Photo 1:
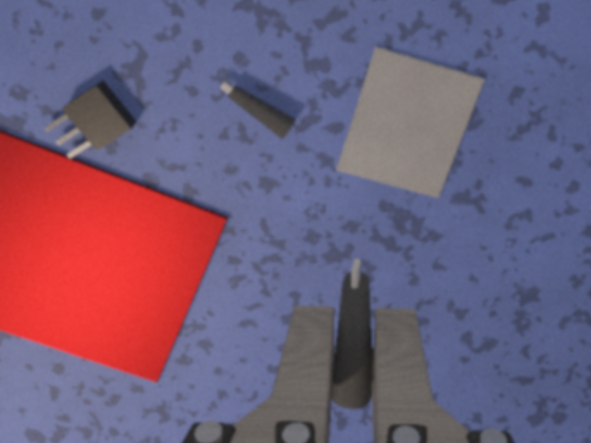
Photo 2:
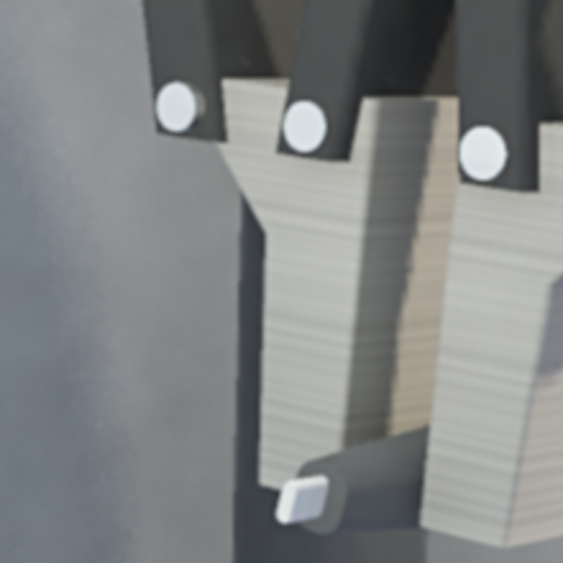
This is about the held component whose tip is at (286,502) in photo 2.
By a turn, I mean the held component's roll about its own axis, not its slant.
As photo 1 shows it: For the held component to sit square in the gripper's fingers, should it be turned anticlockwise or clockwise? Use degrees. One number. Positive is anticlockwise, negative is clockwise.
10
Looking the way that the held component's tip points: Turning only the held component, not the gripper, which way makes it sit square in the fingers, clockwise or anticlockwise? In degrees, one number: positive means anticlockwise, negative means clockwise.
-10
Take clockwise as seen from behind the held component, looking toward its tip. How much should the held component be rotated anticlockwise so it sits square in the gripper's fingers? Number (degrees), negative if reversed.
-10
